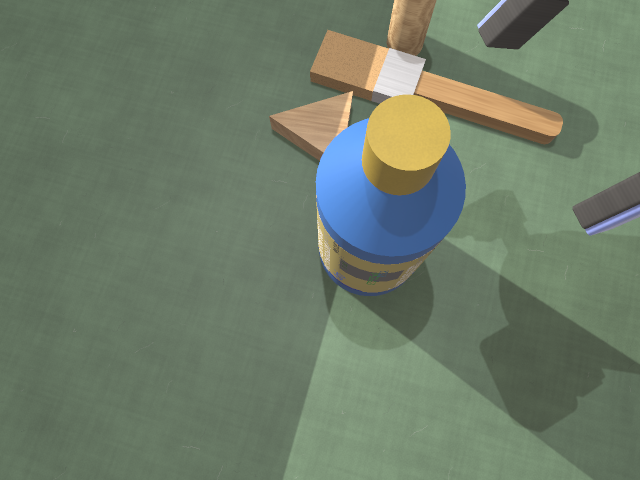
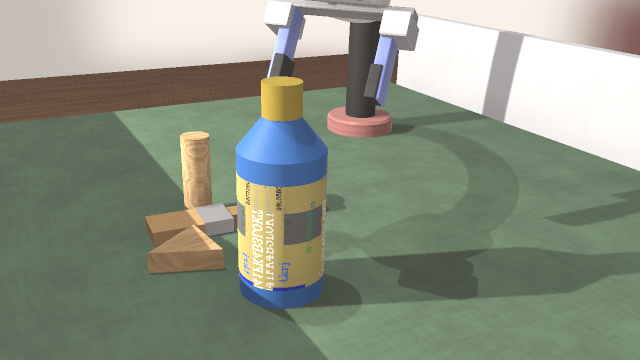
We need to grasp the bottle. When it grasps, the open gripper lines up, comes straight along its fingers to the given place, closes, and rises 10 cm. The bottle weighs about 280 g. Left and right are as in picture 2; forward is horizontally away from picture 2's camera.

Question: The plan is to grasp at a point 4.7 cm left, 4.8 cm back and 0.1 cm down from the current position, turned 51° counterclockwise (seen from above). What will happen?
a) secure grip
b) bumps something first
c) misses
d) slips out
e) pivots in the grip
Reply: a
